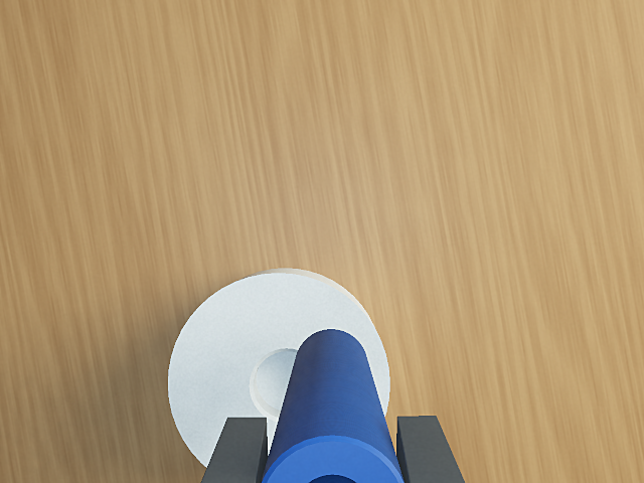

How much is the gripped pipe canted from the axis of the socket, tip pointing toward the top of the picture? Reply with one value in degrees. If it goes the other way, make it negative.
0

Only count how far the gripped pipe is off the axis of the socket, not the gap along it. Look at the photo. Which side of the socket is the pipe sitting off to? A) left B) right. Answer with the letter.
B

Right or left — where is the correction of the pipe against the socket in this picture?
Left

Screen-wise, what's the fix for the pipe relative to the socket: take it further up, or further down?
Take it further down on the screen.
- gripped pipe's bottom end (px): (331, 365)
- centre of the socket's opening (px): (286, 385)
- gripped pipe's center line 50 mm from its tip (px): (331, 408)
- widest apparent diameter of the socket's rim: 68 px
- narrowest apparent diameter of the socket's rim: 67 px
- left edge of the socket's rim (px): (252, 385)
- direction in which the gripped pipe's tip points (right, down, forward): [0.01, -0.01, 1.00]
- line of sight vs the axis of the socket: 13°
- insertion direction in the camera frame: [0.01, -0.01, 1.00]
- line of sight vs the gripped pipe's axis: 11°
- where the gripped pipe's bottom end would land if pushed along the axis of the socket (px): (331, 352)
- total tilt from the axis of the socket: 0°
